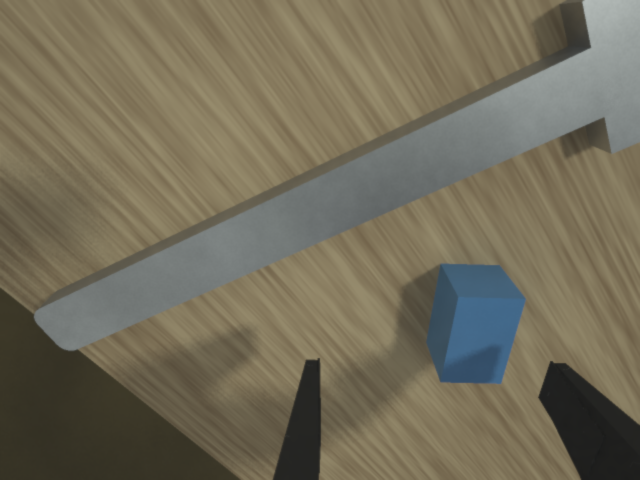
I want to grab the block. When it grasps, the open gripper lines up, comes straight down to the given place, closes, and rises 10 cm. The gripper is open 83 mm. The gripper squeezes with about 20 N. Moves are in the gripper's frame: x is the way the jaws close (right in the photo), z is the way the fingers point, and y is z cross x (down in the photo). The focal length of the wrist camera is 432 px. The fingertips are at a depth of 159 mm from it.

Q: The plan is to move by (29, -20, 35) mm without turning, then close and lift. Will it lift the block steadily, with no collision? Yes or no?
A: Yes

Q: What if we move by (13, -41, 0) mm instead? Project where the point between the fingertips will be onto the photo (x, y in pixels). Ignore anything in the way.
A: (488, 284)

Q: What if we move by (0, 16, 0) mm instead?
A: (426, 410)
